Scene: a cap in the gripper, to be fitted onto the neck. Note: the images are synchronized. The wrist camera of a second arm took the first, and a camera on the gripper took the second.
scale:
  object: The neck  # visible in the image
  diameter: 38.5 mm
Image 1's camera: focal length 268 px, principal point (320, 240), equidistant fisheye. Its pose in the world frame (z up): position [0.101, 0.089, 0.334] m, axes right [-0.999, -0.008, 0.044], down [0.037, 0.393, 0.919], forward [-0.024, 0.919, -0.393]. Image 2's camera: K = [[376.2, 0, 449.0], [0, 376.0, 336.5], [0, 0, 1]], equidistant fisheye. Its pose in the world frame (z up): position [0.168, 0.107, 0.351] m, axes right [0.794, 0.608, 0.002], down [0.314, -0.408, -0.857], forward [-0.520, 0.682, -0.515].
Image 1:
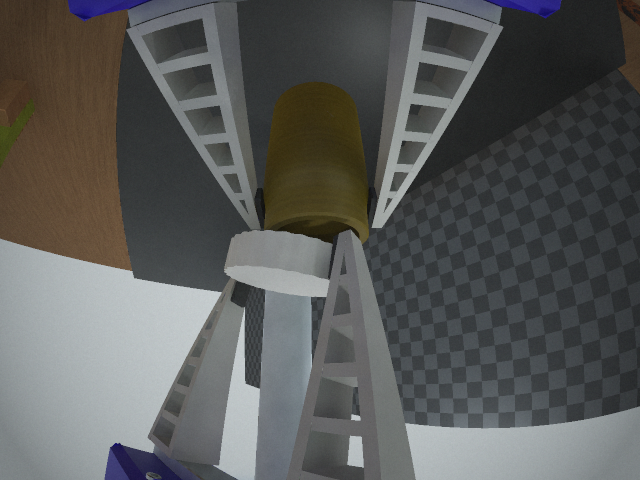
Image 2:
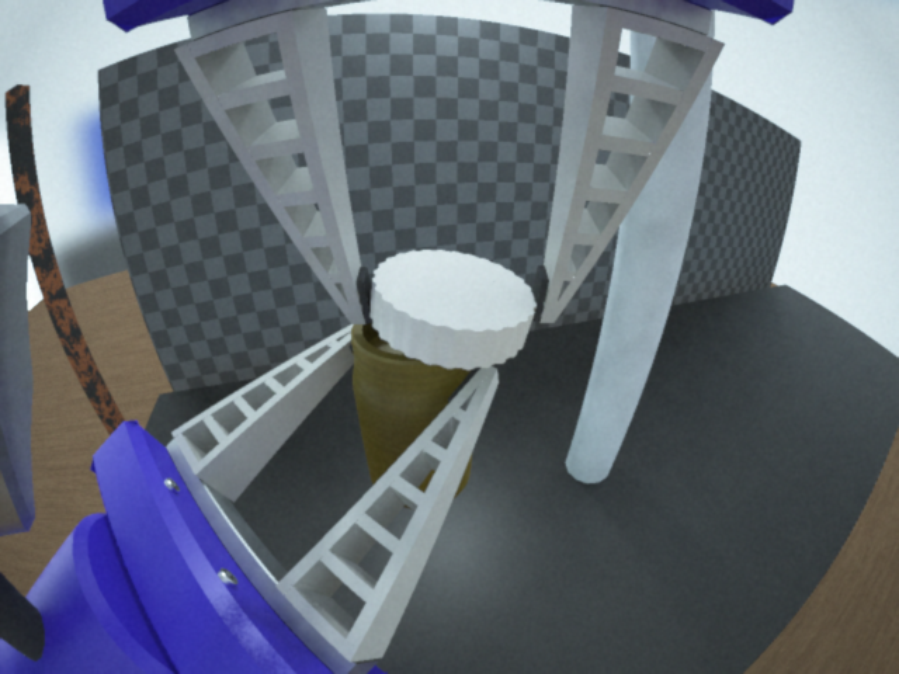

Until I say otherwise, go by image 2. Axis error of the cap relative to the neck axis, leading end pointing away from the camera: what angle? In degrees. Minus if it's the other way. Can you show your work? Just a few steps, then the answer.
If it were straight, the cap would be seen about 61° from end-on
It's seen about 58° from end-on
Its tail end leans 61 - 58 = 3° toward the camera, so its leading end points away from the camera
=> 3

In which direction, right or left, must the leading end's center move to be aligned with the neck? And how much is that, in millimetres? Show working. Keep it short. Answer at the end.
Leading end at (449, 317), neck at (414, 325)
Gap along the axis ≈ 4.1 mm
Pushed straight on, it lands at (449, 330)
Its miss has a component of 35.1 px right
Scale that way ≈ 3.35 px/mm
Offset = 35.1 / 3.35 = 10.5 mm
=> left, 10.5 mm

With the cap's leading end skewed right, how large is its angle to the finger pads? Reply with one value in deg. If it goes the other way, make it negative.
-10

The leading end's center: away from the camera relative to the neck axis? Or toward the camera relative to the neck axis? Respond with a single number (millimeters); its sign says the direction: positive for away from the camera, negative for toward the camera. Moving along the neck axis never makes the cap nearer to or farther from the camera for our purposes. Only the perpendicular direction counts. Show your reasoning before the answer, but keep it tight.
Image 2: leading end at (449, 317), neck at (414, 325)
Image 1: leading end at (290, 254), neck at (316, 239)
Let g be the gap along the axis, d the offset away from image 2's camera, and s the offset to the right in image 2
s ≈ 10.5 mm
In image 2 it looks 1.9 mm out along the axis: 0.86 g + 0.5 d - 0.03 s = 1.9
In image 1 it looks -9.9 mm across the axis (right is positive): 0.64 d - 0.77 s = -9.9
Solving: g = 4.2 mm, d = -2.8 mm
=> -2.8
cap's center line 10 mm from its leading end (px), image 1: (285, 280)
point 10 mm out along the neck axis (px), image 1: (316, 265)
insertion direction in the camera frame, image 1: [-0.02, -0.92, 0.40]
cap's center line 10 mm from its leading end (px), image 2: (455, 287)
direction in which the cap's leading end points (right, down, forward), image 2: [-0.16, 0.80, 0.57]
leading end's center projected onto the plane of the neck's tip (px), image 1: (290, 244)

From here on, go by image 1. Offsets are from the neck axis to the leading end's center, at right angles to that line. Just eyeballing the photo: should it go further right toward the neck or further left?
It should go further right.

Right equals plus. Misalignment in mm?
-9.6 mm
